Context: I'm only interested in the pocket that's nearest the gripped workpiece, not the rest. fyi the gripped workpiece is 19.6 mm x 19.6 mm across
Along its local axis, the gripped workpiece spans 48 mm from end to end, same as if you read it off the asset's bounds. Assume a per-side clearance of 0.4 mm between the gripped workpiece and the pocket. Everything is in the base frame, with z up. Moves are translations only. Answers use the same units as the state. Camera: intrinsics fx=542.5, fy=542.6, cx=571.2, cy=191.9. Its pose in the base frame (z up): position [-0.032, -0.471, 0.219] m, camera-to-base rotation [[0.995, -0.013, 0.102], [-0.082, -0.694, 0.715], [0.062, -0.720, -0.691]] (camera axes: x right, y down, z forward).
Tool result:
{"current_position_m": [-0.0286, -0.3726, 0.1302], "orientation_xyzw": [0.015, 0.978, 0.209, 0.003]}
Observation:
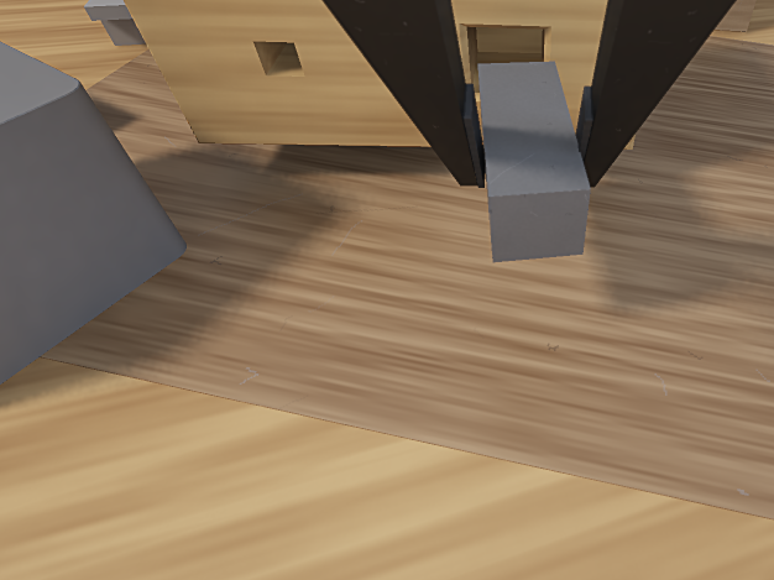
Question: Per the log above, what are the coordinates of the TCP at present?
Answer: [-0.0286, -0.3726, 0.1302]

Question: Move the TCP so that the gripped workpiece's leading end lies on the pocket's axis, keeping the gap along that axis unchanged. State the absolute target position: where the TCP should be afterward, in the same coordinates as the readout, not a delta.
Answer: [-0.0316, -0.3725, 0.1339]
